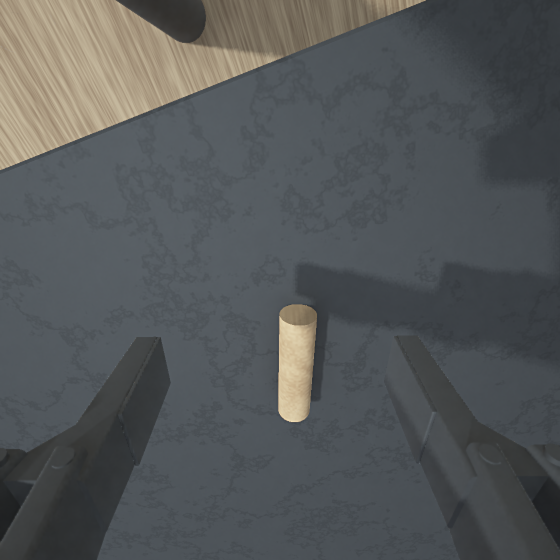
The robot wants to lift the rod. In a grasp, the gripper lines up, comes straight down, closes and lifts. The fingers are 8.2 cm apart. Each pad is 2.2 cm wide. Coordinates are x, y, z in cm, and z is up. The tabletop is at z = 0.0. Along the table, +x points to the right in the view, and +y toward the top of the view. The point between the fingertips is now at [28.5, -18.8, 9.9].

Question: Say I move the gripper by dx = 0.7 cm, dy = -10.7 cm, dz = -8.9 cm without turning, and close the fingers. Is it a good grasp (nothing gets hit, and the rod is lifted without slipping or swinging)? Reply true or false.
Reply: true
